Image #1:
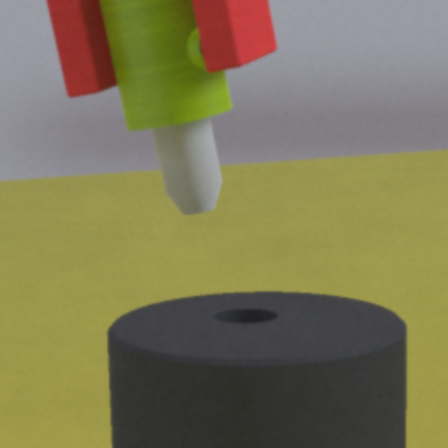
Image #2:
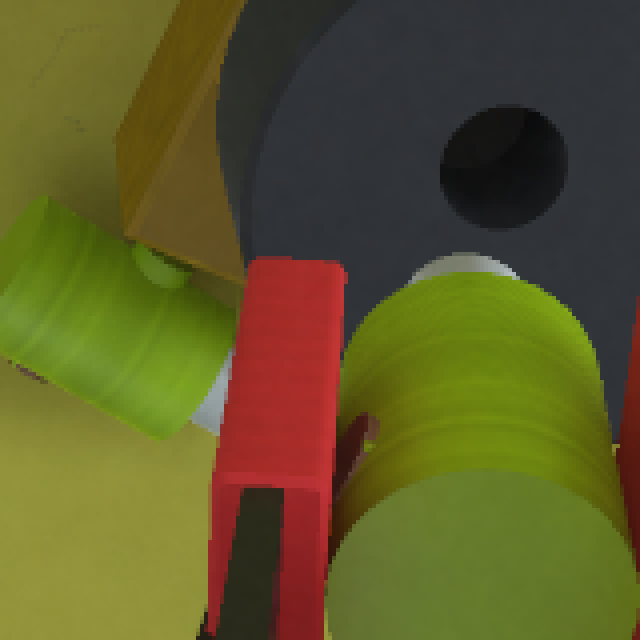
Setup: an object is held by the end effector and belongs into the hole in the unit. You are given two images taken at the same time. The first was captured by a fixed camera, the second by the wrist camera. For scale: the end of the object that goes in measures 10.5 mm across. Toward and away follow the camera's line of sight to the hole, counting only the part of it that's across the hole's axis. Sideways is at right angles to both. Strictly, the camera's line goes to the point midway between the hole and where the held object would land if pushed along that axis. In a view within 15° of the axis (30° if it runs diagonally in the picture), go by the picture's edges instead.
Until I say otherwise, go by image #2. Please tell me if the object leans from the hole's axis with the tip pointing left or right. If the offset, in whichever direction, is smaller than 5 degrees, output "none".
right
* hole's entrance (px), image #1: [246, 316]
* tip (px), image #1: [198, 210]
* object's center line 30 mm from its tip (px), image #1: [165, 46]
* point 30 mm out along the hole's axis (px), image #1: [242, 154]
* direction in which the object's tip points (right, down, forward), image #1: [0.20, 0.95, 0.23]
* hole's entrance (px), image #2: [504, 168]
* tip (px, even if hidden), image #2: [463, 289]
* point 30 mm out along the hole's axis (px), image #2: [587, 298]
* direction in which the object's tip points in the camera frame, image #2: [0.02, -0.48, 0.88]
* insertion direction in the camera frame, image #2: [-0.15, -0.44, 0.89]
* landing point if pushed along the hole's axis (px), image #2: [420, 203]
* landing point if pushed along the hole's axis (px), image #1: [201, 318]

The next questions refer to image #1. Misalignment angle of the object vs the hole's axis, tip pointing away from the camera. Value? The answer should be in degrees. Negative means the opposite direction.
0

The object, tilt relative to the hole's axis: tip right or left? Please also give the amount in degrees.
right, 10 degrees
